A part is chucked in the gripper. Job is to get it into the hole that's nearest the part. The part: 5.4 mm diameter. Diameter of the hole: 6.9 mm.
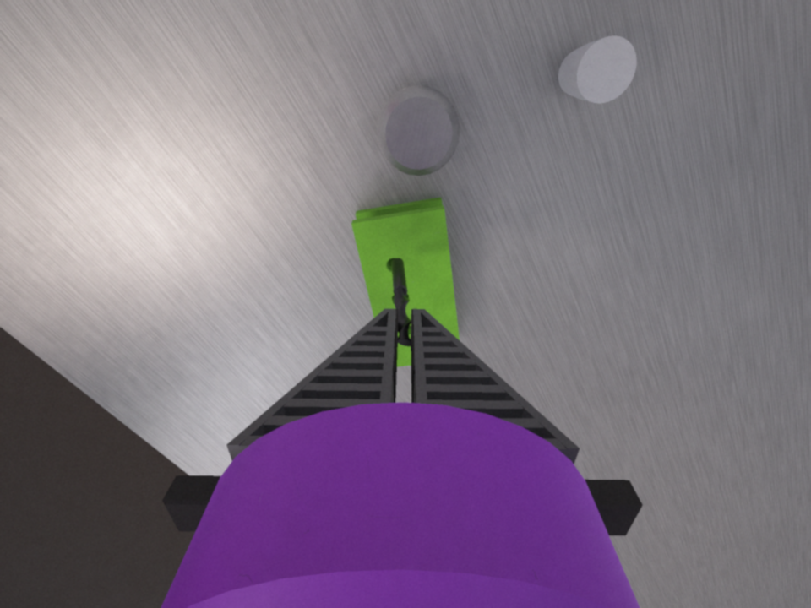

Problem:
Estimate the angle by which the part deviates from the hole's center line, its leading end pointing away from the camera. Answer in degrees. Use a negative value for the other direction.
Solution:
-0.9
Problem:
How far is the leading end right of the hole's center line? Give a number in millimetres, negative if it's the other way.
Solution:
1
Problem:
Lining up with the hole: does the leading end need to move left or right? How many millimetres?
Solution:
Left, 1 mm
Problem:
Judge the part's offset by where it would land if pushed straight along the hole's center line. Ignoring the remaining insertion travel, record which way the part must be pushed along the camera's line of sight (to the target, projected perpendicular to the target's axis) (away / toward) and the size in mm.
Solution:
Away, 6 mm
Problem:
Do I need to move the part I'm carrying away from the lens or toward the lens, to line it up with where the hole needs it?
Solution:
I need to move it away from the lens.
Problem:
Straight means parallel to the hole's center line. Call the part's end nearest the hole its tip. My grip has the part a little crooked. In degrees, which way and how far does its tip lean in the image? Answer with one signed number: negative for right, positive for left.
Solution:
3.7°
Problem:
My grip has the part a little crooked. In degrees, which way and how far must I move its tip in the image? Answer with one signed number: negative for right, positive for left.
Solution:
-3.7°
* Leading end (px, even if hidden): [397, 263]
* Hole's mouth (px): [394, 265]
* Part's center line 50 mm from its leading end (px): [404, 327]
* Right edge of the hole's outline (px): [401, 265]
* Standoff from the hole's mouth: 11 mm
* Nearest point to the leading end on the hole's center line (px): [393, 274]
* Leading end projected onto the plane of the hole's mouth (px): [398, 253]
